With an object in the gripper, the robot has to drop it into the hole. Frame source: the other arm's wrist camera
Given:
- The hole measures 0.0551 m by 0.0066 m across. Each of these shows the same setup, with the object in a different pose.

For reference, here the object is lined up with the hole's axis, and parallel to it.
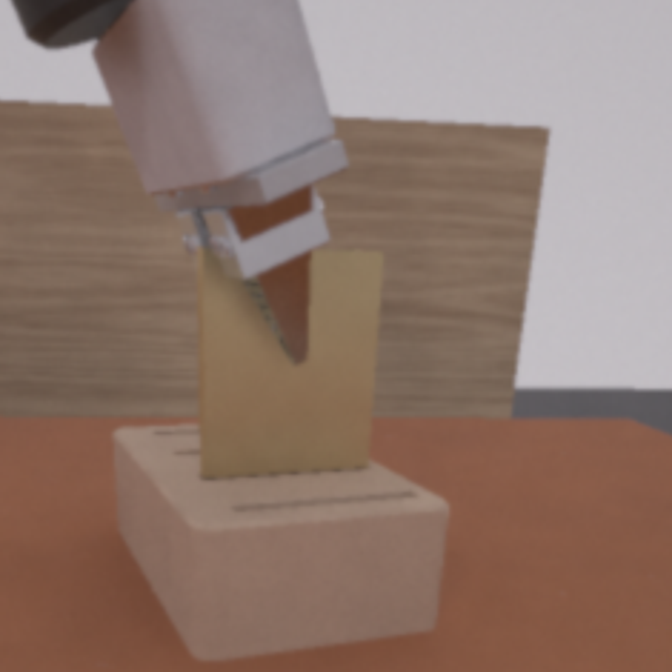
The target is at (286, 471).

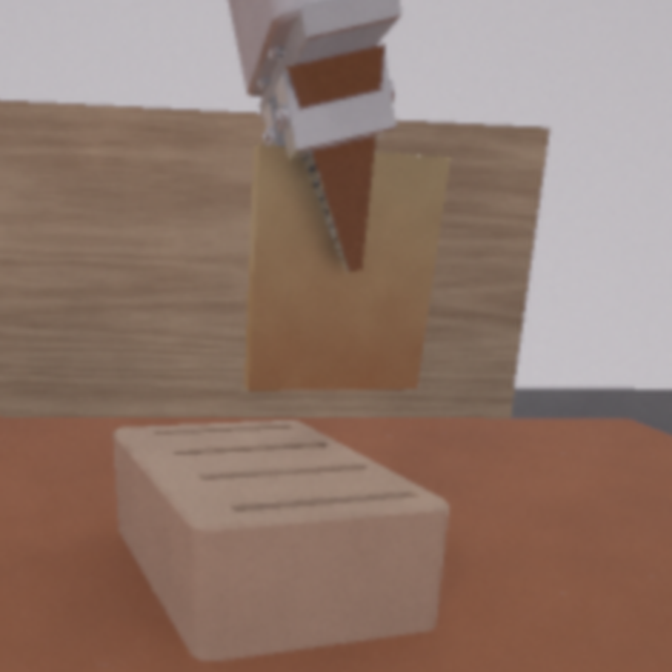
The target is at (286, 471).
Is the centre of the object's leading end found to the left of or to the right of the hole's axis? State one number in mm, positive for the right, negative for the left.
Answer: 13.2
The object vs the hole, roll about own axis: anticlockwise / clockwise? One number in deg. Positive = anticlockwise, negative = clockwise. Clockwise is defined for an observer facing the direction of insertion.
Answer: -4
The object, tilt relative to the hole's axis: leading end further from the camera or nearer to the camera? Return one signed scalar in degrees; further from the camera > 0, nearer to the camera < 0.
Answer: 6
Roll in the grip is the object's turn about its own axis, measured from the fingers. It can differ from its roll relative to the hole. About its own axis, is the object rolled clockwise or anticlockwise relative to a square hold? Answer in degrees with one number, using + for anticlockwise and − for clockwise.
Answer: 10
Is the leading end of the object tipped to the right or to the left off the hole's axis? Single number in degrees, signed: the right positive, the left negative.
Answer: -2
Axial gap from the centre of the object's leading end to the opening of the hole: 25.2 mm

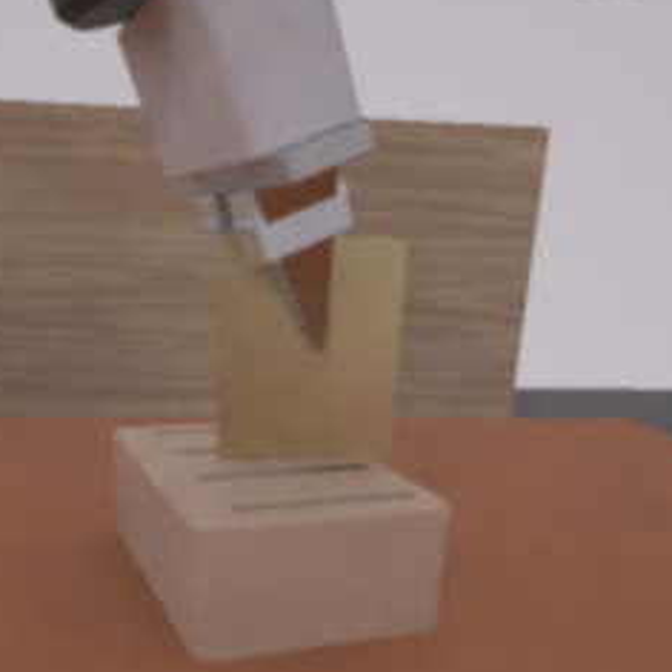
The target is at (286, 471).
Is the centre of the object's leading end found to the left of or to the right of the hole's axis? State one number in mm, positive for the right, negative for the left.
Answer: 5.3
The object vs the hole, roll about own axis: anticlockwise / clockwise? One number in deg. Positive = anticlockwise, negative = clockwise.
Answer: -15
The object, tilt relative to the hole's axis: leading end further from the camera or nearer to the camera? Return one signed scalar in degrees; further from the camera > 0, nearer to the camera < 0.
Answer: 0
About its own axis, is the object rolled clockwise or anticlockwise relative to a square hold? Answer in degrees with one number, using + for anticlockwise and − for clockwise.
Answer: -15
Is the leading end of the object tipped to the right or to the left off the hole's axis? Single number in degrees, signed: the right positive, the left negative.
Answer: 0
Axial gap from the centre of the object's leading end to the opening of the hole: 3.8 mm

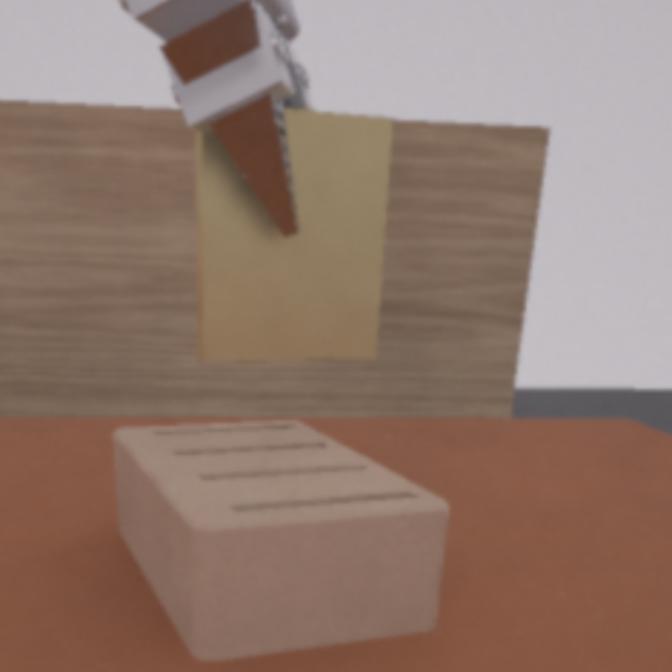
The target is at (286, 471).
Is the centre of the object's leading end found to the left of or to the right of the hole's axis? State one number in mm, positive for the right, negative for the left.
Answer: 0.0
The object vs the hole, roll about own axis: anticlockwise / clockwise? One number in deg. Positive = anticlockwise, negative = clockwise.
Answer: 0
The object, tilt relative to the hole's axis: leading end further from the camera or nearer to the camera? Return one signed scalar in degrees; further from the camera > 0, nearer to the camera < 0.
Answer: 0
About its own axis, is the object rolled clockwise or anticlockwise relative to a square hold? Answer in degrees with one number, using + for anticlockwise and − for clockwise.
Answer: 30
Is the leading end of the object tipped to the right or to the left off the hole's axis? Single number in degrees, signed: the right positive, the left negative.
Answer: 0
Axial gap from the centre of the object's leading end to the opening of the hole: 33.9 mm

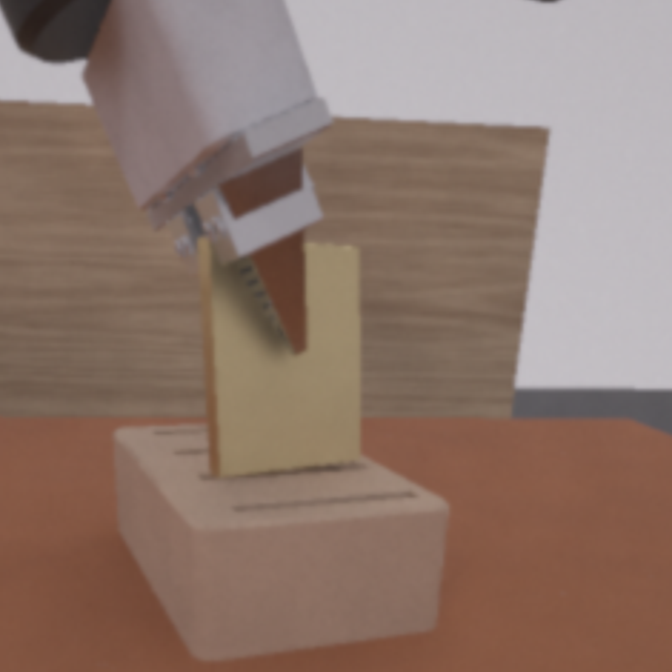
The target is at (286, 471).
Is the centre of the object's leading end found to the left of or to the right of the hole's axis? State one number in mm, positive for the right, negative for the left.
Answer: 0.8
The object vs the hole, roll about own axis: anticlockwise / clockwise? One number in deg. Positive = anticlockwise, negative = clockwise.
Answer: 18
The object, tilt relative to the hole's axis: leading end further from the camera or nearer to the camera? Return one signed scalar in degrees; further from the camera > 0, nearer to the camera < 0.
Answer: -7
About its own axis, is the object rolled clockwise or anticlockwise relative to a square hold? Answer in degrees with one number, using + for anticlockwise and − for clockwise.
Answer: 18
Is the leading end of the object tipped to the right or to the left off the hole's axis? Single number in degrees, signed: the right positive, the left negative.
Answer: 3
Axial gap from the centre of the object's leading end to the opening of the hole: 2.3 mm

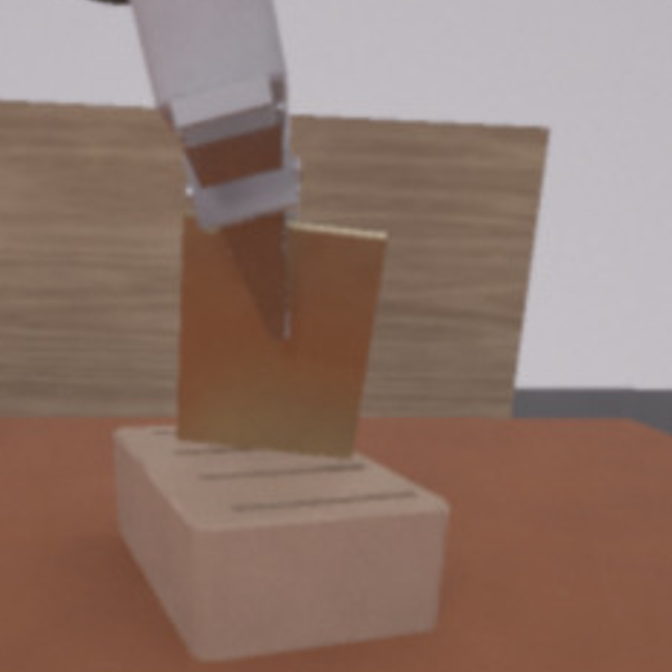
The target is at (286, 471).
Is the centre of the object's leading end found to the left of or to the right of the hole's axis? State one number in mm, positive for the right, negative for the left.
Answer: -6.8
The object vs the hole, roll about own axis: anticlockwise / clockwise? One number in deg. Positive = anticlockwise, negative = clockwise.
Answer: -22
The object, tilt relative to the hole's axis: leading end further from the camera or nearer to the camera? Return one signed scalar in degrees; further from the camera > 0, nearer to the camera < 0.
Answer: 11
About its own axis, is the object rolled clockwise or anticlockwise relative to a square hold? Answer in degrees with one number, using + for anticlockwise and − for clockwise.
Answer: 0
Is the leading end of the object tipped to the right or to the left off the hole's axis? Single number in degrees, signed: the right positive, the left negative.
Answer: -4
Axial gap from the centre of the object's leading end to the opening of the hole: 7.7 mm

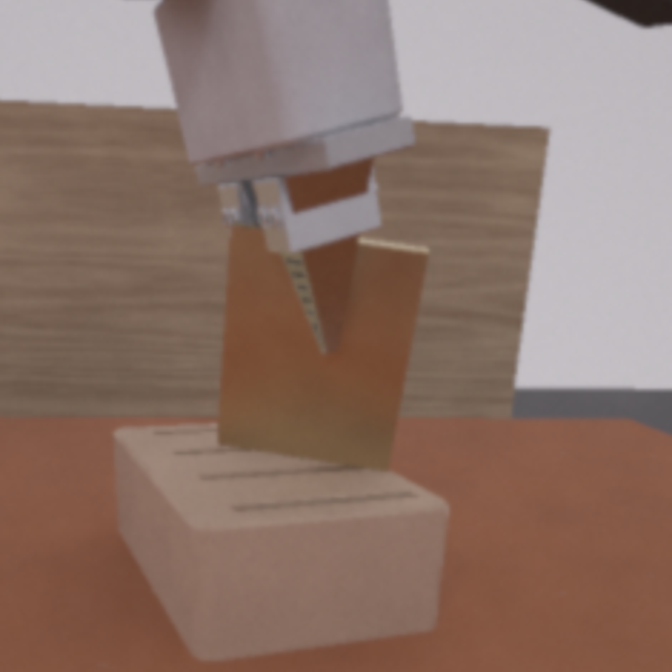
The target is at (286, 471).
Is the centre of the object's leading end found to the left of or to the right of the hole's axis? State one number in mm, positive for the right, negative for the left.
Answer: 5.1
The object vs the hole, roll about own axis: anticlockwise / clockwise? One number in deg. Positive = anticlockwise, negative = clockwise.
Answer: -29
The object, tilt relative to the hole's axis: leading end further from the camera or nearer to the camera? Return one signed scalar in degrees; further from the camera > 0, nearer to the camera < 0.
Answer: 9
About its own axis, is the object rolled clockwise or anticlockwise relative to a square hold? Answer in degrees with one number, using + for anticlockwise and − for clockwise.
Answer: -29
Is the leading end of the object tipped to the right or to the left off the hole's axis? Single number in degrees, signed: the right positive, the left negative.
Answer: -4
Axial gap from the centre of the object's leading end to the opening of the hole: 4.7 mm

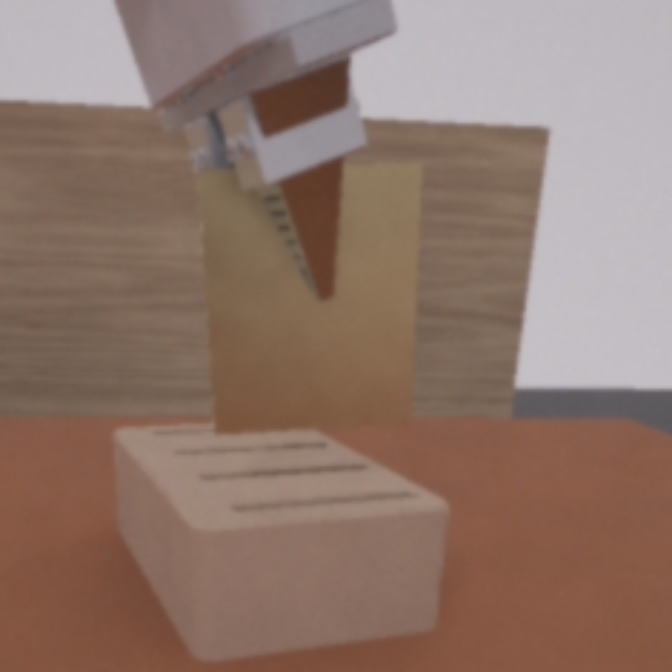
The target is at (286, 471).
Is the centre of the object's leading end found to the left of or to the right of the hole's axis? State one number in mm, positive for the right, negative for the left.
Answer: 7.2
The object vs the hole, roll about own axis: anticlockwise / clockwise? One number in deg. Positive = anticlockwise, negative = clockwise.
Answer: -13
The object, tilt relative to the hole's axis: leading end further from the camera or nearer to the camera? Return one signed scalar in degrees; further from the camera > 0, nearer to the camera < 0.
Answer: 4
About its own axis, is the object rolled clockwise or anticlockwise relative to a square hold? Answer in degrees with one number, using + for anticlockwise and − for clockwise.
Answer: -14
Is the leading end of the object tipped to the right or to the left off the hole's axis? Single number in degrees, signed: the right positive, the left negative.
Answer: 3
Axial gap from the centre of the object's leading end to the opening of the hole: 19.2 mm
